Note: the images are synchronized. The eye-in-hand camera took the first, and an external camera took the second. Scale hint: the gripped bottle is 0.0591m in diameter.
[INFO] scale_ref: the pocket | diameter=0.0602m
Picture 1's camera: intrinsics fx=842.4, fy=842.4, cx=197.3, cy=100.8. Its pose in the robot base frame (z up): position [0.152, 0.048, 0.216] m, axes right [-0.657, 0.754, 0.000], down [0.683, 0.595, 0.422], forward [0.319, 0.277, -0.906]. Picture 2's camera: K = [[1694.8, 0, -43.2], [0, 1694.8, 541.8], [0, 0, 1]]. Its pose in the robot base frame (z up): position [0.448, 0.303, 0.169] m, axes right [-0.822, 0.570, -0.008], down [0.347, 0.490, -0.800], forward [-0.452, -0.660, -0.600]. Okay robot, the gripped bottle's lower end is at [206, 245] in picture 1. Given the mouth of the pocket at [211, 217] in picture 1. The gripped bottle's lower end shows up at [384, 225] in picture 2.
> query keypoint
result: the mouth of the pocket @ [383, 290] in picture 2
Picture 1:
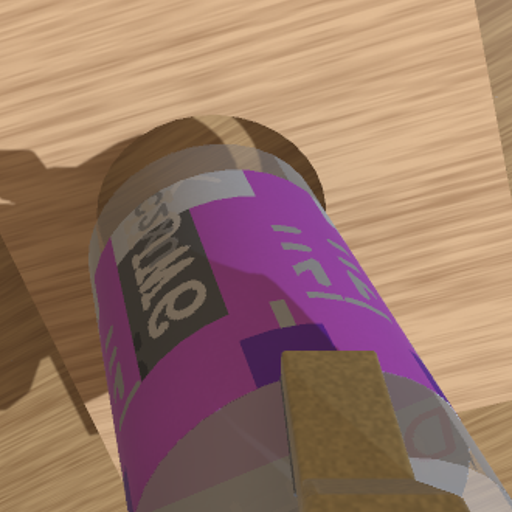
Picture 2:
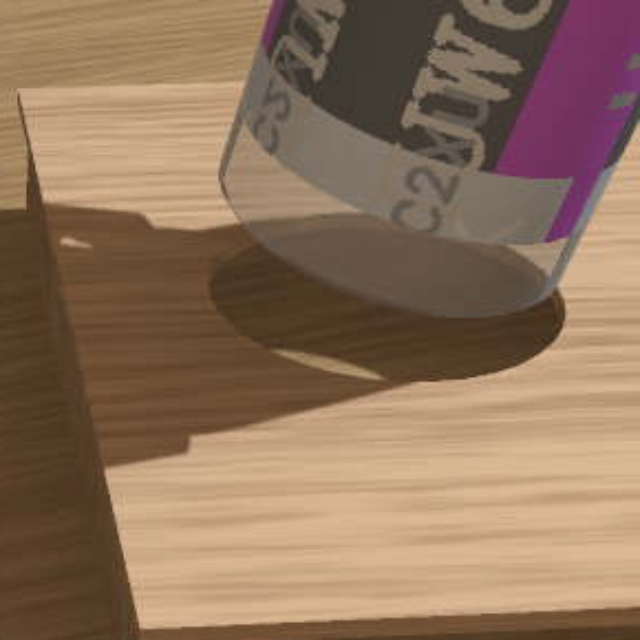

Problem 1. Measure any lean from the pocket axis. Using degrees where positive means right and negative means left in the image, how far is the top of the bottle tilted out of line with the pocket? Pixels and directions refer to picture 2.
12°

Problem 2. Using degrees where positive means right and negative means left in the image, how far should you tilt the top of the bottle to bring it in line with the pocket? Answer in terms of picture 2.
-12°

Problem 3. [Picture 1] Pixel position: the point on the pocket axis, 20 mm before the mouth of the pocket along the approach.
[212, 263]

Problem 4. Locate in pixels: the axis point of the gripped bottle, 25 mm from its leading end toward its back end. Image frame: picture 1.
[230, 308]

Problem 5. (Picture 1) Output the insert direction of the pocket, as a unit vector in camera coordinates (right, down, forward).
[0.00, -0.42, 0.91]

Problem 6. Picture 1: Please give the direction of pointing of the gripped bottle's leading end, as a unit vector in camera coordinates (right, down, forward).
[-0.21, -0.41, 0.89]

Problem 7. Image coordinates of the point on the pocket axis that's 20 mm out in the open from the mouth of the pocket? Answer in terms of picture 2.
[401, 182]

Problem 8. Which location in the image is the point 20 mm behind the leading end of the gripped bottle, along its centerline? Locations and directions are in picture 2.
[429, 117]

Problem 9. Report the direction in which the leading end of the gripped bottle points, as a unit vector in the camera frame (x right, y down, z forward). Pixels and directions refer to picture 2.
[-0.20, 0.75, 0.63]

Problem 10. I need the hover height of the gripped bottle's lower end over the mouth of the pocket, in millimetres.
12.2 mm

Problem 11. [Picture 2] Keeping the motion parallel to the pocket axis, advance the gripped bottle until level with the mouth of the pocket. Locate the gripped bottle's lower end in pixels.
[374, 290]

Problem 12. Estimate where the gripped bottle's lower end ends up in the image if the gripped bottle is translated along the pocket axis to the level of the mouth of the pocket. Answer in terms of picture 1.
[205, 218]

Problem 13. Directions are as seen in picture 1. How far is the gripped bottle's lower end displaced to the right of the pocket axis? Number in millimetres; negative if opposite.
-1.5

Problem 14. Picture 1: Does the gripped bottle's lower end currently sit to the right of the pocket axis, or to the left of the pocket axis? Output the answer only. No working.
left
